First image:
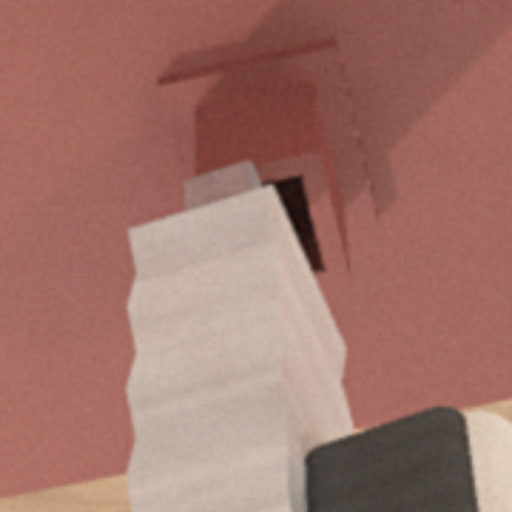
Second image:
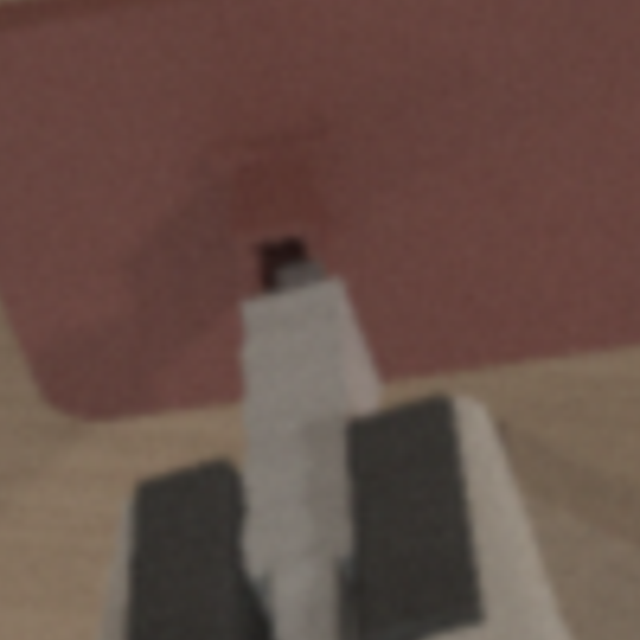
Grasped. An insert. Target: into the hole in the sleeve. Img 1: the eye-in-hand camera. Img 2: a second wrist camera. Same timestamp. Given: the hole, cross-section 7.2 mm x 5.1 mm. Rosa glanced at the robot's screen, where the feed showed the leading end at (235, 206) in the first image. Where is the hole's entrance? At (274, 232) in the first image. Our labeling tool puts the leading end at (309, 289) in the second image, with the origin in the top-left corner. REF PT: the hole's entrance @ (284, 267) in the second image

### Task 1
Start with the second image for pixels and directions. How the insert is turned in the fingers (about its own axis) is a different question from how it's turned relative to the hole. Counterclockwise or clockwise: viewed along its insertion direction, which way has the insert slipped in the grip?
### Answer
It has slipped clockwise in the grip.
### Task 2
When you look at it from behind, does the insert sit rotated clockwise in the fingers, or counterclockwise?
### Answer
clockwise
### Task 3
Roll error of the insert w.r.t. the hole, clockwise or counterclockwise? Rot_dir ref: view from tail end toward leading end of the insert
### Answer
Counterclockwise
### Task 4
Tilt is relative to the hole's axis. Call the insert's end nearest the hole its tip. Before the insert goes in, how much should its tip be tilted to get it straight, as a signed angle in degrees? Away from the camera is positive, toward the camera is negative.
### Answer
-6°
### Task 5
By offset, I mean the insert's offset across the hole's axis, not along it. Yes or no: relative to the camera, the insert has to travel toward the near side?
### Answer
Yes
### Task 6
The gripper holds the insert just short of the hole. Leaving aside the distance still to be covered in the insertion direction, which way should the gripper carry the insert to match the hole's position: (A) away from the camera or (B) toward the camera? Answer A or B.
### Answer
B
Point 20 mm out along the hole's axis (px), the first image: (283, 414)
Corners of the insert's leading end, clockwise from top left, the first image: (185, 177), (250, 157), (285, 234), (221, 254)
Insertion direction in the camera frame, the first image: [0.03, -0.58, 0.82]
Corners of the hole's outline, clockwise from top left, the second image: (250, 244), (304, 236), (316, 290), (264, 298)
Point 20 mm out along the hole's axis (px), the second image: (290, 427)
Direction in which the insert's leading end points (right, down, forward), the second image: [0.02, -0.66, 0.75]
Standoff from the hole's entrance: 1 mm
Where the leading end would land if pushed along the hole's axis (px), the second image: (308, 285)
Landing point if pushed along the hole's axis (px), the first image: (235, 202)
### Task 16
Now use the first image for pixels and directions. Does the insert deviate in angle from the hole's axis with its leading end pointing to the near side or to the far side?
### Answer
Near side
